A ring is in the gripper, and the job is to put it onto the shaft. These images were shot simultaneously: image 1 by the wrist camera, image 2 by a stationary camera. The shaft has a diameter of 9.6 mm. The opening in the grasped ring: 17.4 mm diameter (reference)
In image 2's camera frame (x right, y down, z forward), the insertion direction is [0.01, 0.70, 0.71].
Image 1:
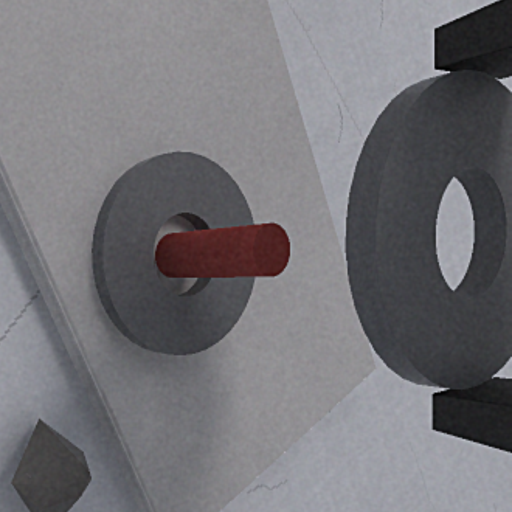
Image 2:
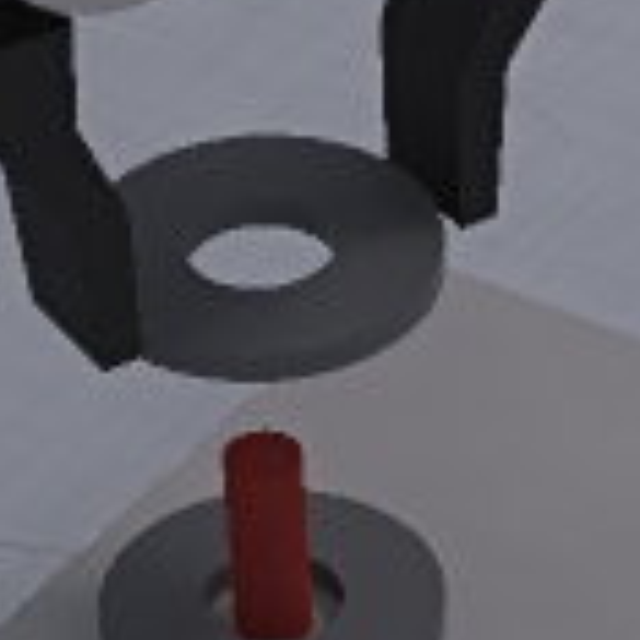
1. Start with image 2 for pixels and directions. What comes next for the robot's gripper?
It's lined up and straight, so guide it straight on.
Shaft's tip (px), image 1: (272, 249)
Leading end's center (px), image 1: (440, 235)
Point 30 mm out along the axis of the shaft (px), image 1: (457, 239)
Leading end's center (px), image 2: (261, 271)
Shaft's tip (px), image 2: (262, 455)
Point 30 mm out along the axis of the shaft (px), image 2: (247, 245)
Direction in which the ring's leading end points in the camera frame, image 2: [0.01, 0.70, 0.72]
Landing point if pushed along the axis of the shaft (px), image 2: (274, 459)
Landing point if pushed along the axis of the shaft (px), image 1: (278, 245)
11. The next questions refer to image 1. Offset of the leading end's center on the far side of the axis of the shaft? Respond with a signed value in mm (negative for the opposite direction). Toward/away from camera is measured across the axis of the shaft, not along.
1.5
